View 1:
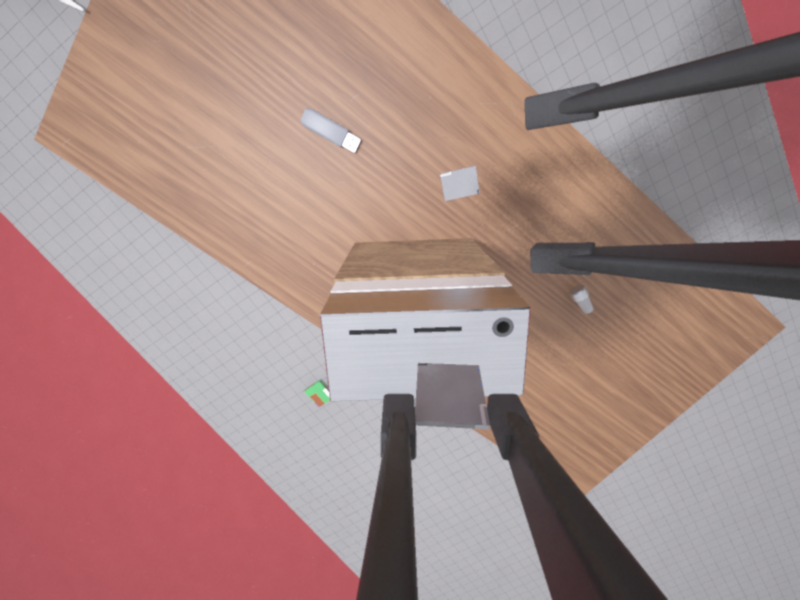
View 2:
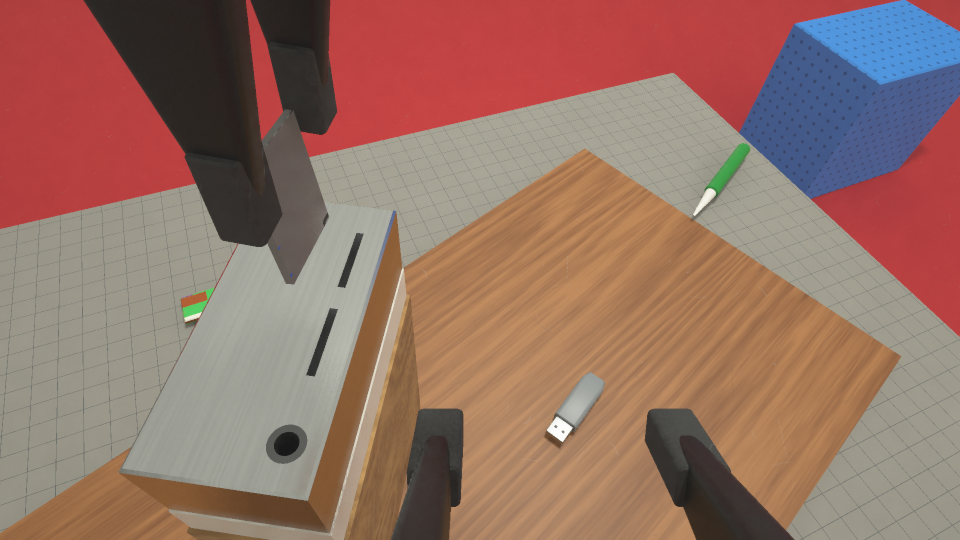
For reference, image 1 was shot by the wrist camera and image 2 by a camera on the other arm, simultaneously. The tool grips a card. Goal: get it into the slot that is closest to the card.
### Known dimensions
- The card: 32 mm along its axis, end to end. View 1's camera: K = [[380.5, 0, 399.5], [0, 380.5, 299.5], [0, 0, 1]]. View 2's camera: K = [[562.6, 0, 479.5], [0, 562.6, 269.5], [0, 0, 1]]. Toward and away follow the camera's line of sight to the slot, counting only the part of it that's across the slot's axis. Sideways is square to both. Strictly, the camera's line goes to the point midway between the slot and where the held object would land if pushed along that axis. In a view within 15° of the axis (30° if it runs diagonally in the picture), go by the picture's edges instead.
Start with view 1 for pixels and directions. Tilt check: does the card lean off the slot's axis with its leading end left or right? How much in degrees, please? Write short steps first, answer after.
Leading end at [448, 365]
30 mm back along its center line: [451, 421]
If it were straight, that would be at [459, 412]
The difference has a component of 9.8 px left
At about 3.1 px/mm, that's 9.8 / 3.1 = 3.2 mm
Its back end leans asin(3.2 / 30) = 6° that way, so its leading end points right
Answer: Right, 6 deg

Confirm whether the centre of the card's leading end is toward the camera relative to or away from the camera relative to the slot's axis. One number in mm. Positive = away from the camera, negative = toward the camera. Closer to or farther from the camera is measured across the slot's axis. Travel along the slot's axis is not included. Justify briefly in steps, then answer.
View 1: leading end at [448, 365], slot at [437, 329]
View 2: leading end at [309, 249], slot at [322, 340]
Let g be the gap along the axis, d the offset away from view 1's camera, and s the offset to the right in view 1
s ≈ 0.8 mm
In view 1 it looks 14.8 mm out along the axis: 0.42 g + 0.91 d = 14.8
In view 2 it looks 4.0 mm across the axis (right is positive): -0.94 d - 0.35 s = 4.0
Solving: g = 45.1 mm, d = -4.6 mm
Answer: -4.6

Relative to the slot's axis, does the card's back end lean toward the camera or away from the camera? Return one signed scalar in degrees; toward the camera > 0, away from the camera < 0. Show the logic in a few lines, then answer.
If it were straight, the card would be seen about 30° from end-on
It's seen about 36° from end-on
Its back end leans 36 - 30 = 6° away from the camera, so its leading end points toward the camera
Answer: -6

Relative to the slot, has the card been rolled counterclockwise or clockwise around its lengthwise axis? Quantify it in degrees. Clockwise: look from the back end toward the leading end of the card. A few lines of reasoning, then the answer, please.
Across its leading end, its midline runs from [417, 364] to [478, 367]
Matched to the slot, that would run from [417, 365] to [478, 366]
So it's rolled about 2° clockwise
Answer: Clockwise, 2 deg
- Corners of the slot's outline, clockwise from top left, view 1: [413, 328], [461, 326], [461, 331], [413, 332]
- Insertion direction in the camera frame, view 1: [0.00, -0.34, 0.94]
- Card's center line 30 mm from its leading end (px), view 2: [269, 147]
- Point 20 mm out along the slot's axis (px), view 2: [310, 304]
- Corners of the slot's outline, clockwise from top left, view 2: [329, 308], [338, 309], [314, 376], [305, 375]
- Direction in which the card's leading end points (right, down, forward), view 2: [0.06, 0.69, 0.72]
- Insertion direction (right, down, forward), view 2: [-0.05, 0.61, 0.79]
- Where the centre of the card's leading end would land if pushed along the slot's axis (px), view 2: [337, 342]
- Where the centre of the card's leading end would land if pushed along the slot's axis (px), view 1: [437, 321]

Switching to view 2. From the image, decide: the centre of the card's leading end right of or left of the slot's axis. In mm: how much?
Right, 4.0 mm

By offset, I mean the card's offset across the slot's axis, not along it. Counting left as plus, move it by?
4.0 mm
